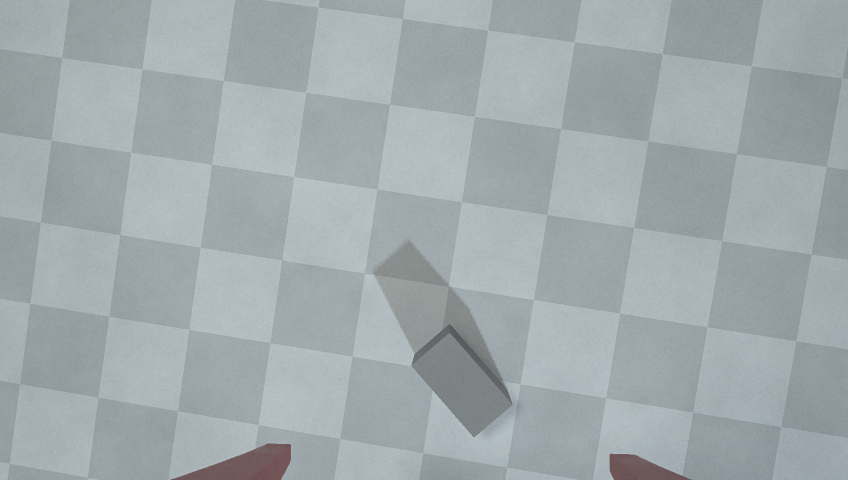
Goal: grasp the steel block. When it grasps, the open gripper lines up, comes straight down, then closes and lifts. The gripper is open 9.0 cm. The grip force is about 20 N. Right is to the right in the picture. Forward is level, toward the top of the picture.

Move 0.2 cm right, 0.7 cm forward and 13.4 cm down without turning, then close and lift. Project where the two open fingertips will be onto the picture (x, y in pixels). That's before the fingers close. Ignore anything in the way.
(368, 334) and (538, 337)

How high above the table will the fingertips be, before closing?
1.7 cm

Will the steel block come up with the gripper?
No
